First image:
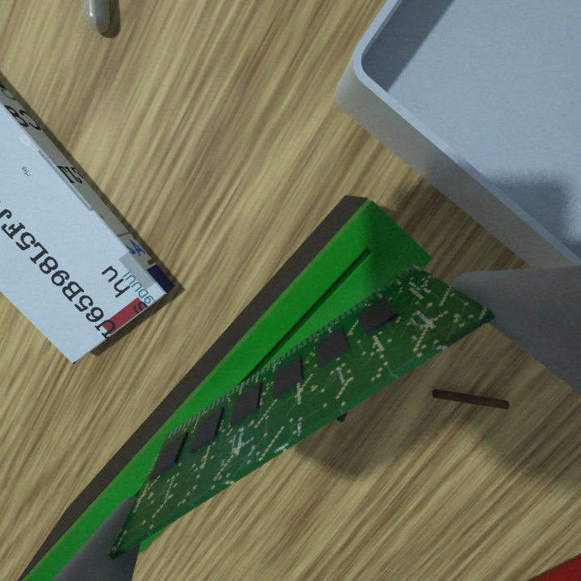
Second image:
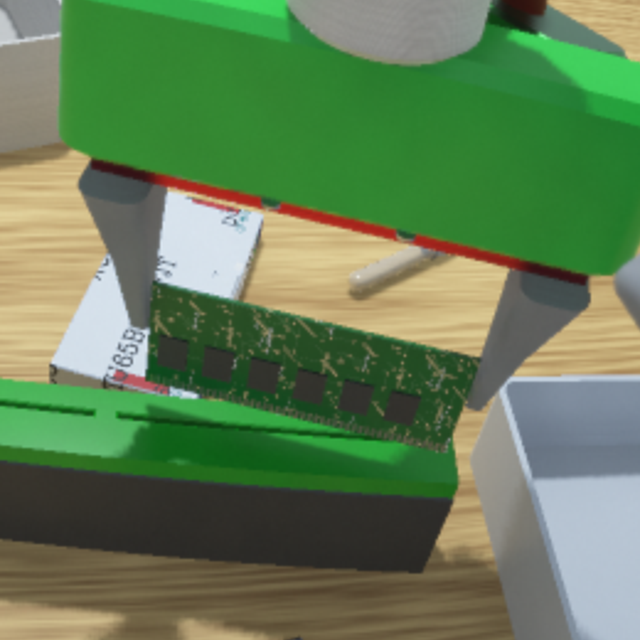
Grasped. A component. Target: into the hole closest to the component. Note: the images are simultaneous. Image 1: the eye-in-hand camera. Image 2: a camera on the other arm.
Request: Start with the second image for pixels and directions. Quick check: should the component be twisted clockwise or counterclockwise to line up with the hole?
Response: counterclockwise

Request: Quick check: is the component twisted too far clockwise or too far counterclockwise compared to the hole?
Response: clockwise

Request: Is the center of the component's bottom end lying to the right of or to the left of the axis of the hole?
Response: right
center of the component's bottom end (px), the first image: (284, 356)
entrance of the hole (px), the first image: (269, 356)
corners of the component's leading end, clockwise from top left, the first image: (173, 429), (406, 269), (409, 273), (176, 432)
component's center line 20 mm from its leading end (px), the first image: (283, 390)
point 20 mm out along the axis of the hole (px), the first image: (266, 388)
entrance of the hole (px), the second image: (270, 429)
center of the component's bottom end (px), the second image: (295, 416)
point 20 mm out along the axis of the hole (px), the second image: (279, 387)
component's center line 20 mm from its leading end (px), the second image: (304, 373)
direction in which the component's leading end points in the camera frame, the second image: [-0.13, 0.77, 0.63]
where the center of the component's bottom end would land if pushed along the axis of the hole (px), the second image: (291, 433)
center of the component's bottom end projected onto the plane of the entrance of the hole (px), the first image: (284, 345)

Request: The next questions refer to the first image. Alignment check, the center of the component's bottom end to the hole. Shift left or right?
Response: left

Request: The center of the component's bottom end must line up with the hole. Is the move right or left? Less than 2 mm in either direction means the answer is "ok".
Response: left
